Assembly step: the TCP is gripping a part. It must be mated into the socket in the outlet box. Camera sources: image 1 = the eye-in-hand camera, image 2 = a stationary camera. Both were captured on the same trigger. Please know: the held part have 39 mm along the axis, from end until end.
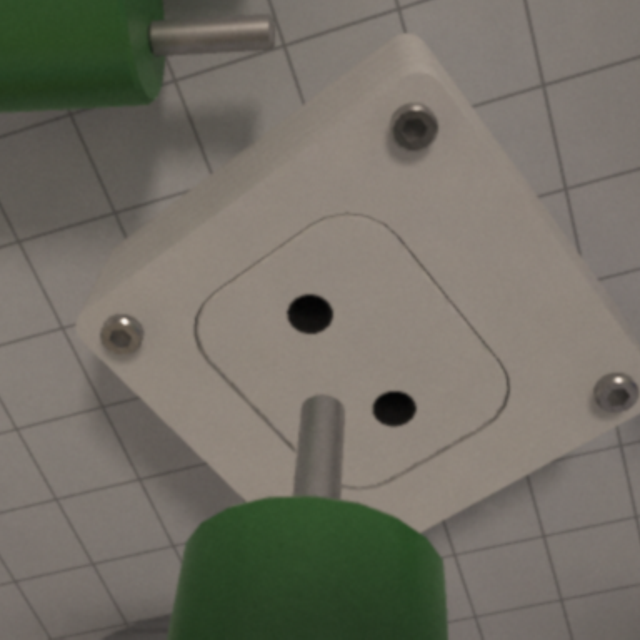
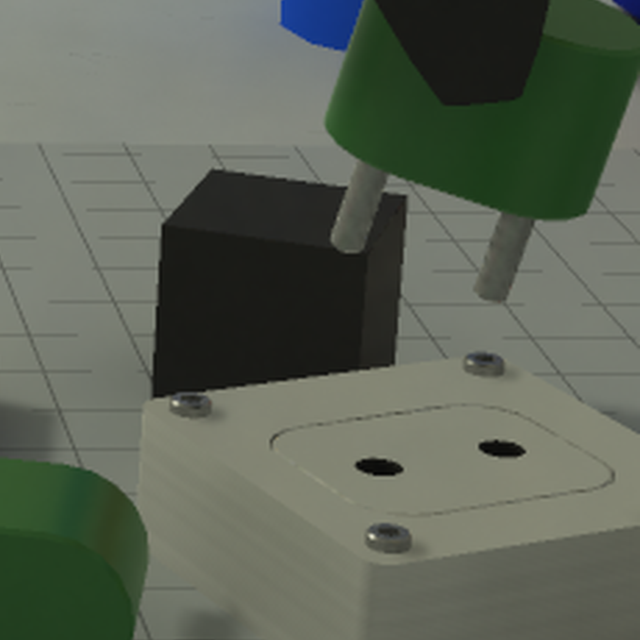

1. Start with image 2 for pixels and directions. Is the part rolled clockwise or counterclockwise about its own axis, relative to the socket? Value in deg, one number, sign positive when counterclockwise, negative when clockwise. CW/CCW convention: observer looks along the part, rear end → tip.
-38

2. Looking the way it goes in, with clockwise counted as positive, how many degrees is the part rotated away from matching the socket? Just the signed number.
+38

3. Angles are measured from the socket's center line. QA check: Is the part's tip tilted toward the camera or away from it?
The tip is tilted 3° away from the camera.

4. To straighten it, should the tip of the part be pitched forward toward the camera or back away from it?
The tip should be pitched forward toward the camera.

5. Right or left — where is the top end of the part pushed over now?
It is pushed over to the right.

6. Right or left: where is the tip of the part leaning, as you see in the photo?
left

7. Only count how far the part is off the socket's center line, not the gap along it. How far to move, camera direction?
4 mm away from the camera.

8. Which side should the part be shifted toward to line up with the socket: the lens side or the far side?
the far side
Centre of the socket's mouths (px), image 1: (353, 362)
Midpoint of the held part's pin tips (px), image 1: (322, 464)
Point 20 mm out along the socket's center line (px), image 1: (357, 460)
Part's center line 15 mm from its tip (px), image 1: (313, 597)
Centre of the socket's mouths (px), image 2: (440, 458)
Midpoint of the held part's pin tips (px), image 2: (416, 272)
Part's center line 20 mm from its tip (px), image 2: (466, 132)
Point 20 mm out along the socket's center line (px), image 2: (452, 313)
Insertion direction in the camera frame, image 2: [-0.02, 0.97, 0.26]
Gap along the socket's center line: 26 mm
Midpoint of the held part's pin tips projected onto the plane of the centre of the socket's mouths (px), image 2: (401, 464)
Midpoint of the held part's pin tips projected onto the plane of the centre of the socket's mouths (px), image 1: (324, 332)

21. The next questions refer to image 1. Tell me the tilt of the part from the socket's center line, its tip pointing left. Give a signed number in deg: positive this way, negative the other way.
-3
